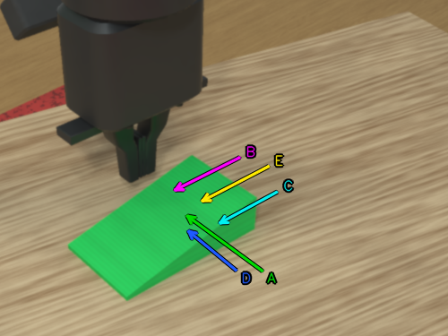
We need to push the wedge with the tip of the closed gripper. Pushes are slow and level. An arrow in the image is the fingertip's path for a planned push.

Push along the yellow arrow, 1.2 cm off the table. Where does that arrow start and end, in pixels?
From (268, 166) to (202, 200)

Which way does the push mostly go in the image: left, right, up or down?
left

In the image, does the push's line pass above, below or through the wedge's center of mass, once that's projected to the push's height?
Through it

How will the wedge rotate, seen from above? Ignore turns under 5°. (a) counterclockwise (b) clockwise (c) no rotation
c
